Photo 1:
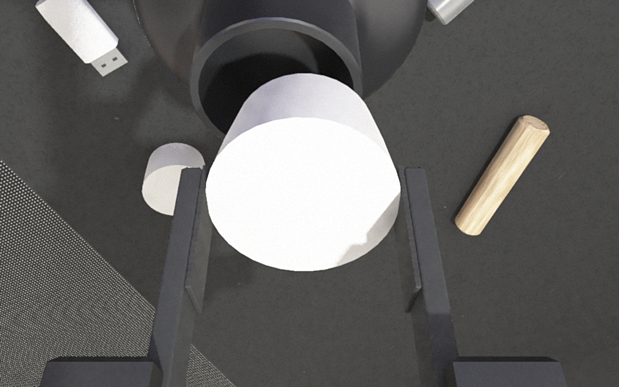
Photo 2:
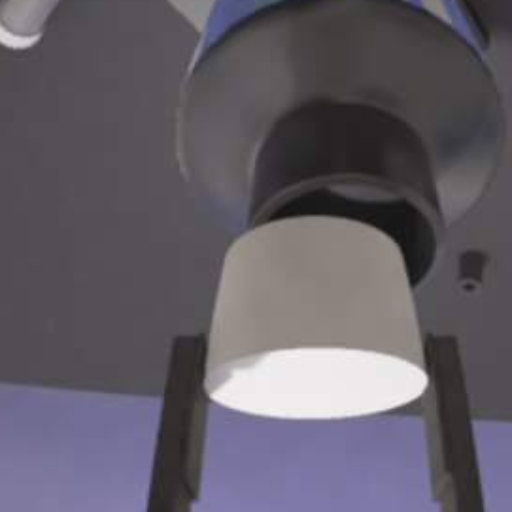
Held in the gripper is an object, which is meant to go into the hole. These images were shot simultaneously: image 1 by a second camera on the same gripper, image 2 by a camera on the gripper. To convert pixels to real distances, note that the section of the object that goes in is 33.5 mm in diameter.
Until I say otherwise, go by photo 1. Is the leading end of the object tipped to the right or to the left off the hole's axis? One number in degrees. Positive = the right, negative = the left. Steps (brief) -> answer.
Leading end at (304, 139)
20 mm back along its center line: (303, 195)
If it were straight, that would be at (304, 211)
The difference has a component of 2.4 px to the left
At about 5.25 px/mm, that's 2.4 / 5.25 = 0.5 mm
Its tail end leans asin(0.5 / 20) = 1° that way, so its leading end points to the right
Answer: 1
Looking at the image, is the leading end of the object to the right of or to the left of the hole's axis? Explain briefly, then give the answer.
Leading end at (304, 139), hole at (276, 97)
Gap along the axis ≈ 7.8 mm
Pushed straight in, it lands at (304, 115)
Its miss has a component of 28.3 px to the right
Scale that way ≈ 4.45 px/mm
Offset = 28.3 / 4.45 = 6.4 mm
Answer: Right
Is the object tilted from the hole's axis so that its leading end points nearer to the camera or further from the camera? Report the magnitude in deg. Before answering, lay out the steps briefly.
If it were straight, the object would be seen about 44° from end-on
It's seen about 31° from end-on
Its tail end leans 44 - 31 = 13° nearer to the camera, so its leading end points further from the camera
Answer: 13 deg further
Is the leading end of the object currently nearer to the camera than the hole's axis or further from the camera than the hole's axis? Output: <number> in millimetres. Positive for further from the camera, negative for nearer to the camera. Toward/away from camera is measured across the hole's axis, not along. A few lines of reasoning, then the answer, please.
Photo 1: leading end at (304, 139), hole at (276, 97)
Photo 2: leading end at (313, 266), hole at (346, 254)
Let g be the gap along the axis, d the offset away from photo 1's camera, and s the offset to the right in photo 1
s ≈ 6.4 mm
In photo 1 it looks 8.5 mm out along the axis: 0.64 g + 0.77 d - 0.03 s = 8.5
In photo 2 it looks 1.8 mm out along the axis: 0.72 g - 0.69 d - 0.08 s = 1.8
Solving: g = 7.8 mm, d = 4.8 mm
Answer: 4.8
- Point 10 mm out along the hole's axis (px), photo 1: (274, 128)
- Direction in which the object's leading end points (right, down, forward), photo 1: [0.01, -0.62, 0.79]
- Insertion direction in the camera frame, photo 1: [0.00, -0.78, 0.63]
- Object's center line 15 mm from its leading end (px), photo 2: (314, 345)
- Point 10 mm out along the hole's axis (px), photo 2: (348, 294)
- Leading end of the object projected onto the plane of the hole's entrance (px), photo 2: (313, 234)
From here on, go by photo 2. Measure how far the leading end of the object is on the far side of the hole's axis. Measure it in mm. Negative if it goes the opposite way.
-5.3
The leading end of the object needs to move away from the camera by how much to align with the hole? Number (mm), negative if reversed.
5.3
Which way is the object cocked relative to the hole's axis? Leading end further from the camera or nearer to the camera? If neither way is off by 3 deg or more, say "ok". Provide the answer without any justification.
Nearer
